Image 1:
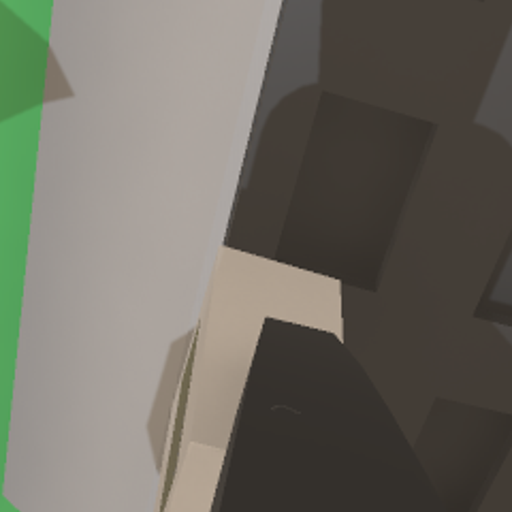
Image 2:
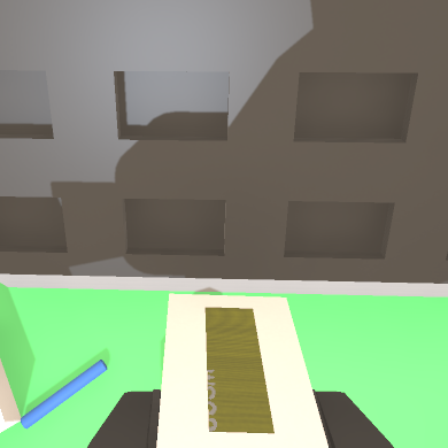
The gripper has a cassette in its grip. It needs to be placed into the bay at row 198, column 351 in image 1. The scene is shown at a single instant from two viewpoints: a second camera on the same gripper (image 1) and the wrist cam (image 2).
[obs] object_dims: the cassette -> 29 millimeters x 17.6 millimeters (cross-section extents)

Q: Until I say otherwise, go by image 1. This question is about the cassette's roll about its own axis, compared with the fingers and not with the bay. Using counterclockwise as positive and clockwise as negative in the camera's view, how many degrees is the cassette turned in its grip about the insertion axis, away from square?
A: -2.2°
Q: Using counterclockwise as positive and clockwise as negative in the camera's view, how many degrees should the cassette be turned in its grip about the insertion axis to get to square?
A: +2.2°
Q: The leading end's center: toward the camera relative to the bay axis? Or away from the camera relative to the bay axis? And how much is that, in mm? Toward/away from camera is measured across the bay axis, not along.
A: away, 10.8 mm
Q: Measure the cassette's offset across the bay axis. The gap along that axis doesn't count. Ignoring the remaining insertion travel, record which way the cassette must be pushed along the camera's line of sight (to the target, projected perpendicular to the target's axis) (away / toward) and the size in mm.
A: Toward, 10.8 mm
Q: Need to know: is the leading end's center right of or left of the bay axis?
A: left
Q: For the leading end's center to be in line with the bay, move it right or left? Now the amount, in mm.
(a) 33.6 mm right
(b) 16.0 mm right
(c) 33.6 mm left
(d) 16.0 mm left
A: b
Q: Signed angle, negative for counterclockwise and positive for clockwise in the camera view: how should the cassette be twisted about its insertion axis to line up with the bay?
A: -2.2°
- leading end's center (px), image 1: [252, 344]
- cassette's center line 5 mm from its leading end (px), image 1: [250, 363]
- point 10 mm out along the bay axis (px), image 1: [354, 225]
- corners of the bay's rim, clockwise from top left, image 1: [322, 90], [438, 124], [376, 292], [272, 265]
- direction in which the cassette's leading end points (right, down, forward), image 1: [0.00, -0.67, 0.74]
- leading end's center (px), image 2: [225, 323]
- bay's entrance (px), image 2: [174, 227]
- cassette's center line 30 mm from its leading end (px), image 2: [234, 427]
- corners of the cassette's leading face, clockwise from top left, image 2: [169, 292], [285, 296], [278, 351], [168, 348]
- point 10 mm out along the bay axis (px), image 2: [171, 245]
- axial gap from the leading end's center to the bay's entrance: 27.1 mm
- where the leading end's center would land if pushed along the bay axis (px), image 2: [223, 263]
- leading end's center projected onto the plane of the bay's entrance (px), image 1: [257, 260]
